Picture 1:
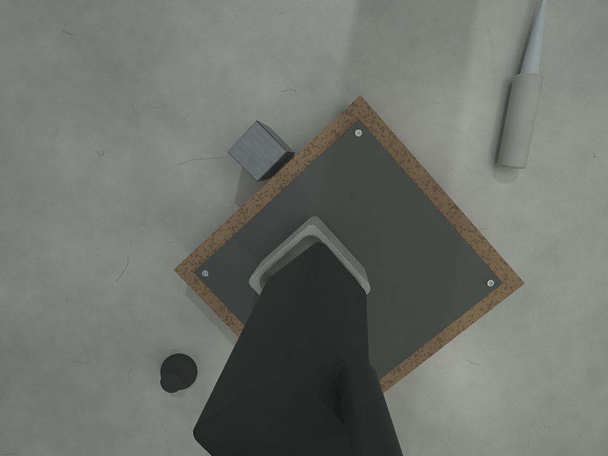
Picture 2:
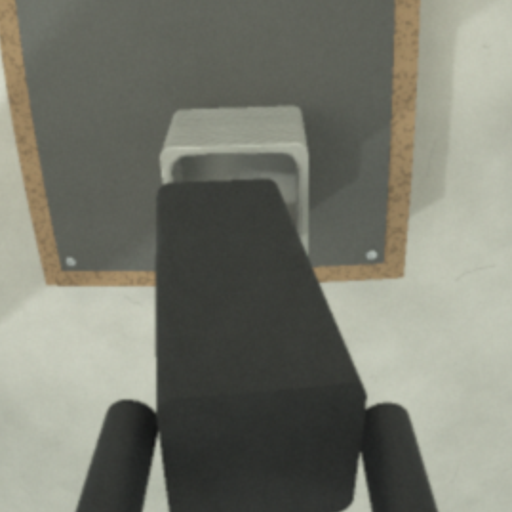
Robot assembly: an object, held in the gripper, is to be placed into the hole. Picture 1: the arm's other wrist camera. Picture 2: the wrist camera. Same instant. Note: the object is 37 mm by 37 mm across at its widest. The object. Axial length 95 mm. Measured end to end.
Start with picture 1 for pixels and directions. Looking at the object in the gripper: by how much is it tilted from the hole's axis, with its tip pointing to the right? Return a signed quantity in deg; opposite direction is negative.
2
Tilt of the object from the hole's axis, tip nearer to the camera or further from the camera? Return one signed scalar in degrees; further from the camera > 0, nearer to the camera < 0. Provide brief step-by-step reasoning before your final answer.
Tip at (315, 289)
50 mm back along its center line: (302, 349)
If it were straight, that would be at (310, 331)
The difference has a component of 19.4 px further from the camera
At about 2.56 px/mm, that's 19.4 / 2.56 = 7.6 mm
Its back end leans asin(7.6 / 50) = 9° that way, so its tip points nearer to the camera
Answer: -9
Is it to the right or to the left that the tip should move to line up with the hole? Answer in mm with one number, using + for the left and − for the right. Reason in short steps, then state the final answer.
Tip at (315, 289), hole at (309, 285)
Gap along the axis ≈ 15.9 mm
Pushed straight in, it lands at (316, 279)
Its miss has a component of 6.9 px to the right
Scale that way ≈ 1.91 px/mm
Offset = 6.9 / 1.91 = 3.6 mm
Answer: 3.6
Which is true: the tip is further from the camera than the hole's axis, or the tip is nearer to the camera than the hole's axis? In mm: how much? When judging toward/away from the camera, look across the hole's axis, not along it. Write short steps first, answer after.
Picture 1: tip at (315, 289), hole at (309, 285)
Picture 2: tip at (219, 236), hole at (236, 212)
Let g be the gap along the axis, d the offset away from picture 1's camera, and s the offset to the right in picture 1
s ≈ 3.6 mm
In picture 1 it looks 1.3 mm out along the axis: 0.3 g + 0.95 d - 0.03 s = 1.3
In picture 2 it looks 7.8 mm out along the axis: 0.49 g - 0.62 d - 0.61 s = 7.8
Solving: g = 15.9 mm, d = -3.5 mm
Answer: 3.5 mm nearer
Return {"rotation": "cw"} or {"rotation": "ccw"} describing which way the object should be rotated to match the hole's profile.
{"rotation": "ccw"}
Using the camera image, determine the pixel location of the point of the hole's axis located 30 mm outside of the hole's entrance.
(305, 305)
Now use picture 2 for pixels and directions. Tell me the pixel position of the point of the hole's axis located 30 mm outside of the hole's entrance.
(233, 262)
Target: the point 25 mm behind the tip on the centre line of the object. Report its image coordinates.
(226, 277)
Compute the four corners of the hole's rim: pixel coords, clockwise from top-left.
(169, 157), (298, 153), (299, 262), (181, 265)
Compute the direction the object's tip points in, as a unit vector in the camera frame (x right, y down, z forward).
[-0.16, -0.31, 0.94]
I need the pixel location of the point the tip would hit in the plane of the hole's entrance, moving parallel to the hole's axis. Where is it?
(221, 211)
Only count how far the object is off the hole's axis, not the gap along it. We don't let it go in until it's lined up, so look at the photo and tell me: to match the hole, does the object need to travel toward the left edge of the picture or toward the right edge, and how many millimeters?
Toward the right edge, 5.0 mm
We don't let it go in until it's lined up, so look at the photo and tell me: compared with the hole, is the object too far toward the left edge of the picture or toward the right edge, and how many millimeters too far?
Toward the left edge, 5.0 mm
